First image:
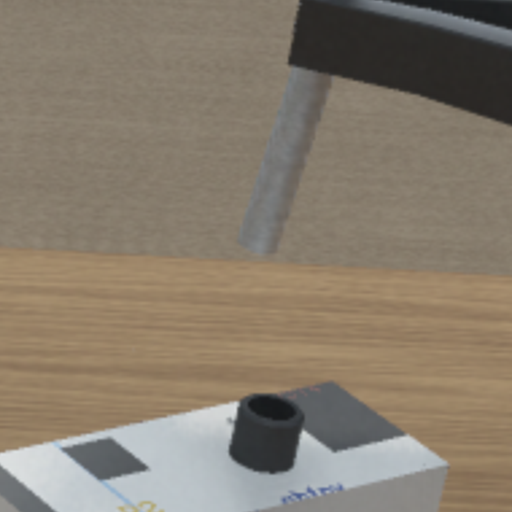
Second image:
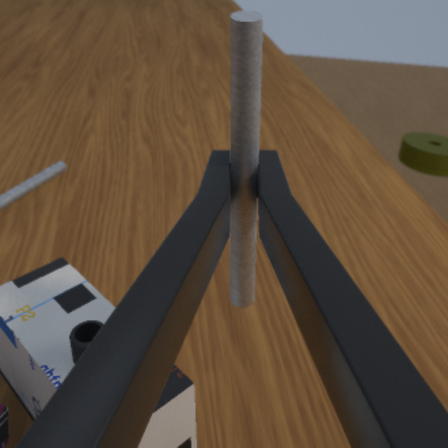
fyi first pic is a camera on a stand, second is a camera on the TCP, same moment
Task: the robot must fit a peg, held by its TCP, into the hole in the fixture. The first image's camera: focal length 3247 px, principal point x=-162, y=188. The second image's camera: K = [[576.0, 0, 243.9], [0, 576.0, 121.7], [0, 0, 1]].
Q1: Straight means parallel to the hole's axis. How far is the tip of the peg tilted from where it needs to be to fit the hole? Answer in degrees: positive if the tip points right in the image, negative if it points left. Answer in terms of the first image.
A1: -5.7°

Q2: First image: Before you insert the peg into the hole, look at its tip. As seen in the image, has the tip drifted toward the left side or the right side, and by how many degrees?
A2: The left side, 5.7 degrees

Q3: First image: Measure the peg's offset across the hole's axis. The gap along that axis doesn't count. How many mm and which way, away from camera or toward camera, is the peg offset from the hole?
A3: 37.7 mm away from the camera.

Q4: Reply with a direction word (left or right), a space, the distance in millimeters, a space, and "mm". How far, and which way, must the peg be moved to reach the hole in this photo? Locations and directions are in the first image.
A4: right 6.6 mm

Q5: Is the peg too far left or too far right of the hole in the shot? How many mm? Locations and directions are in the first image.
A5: Left, 6.6 mm
